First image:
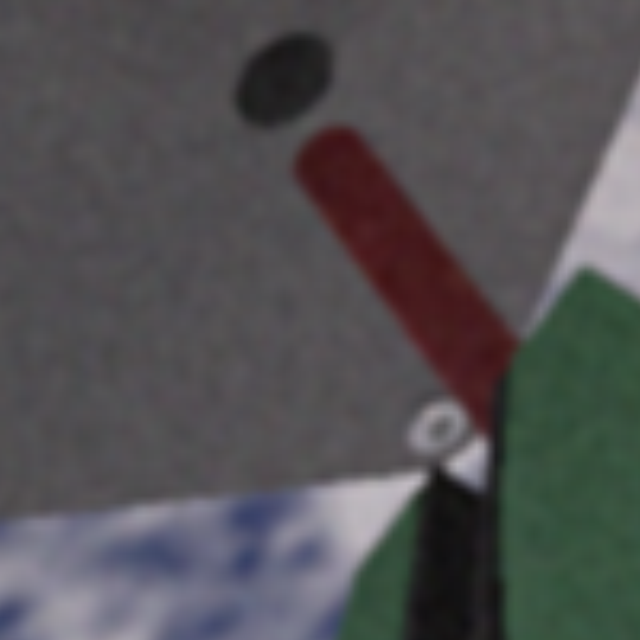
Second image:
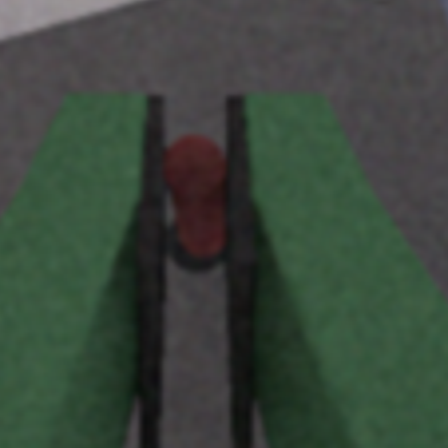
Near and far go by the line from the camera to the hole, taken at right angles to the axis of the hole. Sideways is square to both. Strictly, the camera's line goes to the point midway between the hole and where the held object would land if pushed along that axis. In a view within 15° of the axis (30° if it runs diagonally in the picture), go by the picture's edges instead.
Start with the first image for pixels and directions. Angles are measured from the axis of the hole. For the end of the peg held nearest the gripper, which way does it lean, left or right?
left
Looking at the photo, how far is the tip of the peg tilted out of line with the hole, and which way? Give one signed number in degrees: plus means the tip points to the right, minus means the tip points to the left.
2°
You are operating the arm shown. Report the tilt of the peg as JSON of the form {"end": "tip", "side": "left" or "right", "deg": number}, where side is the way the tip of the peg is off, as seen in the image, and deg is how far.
{"end": "tip", "side": "right", "deg": 2}
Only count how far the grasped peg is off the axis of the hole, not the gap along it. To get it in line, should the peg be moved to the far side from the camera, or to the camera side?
To the far side from the camera, 0.9 mm.
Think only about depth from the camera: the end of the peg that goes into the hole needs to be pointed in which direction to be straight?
Toward the camera
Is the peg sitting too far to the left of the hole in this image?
Yes
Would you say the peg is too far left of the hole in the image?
Yes
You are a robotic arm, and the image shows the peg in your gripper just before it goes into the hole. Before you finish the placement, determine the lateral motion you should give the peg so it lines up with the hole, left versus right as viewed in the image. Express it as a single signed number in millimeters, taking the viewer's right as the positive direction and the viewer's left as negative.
+1.0 mm
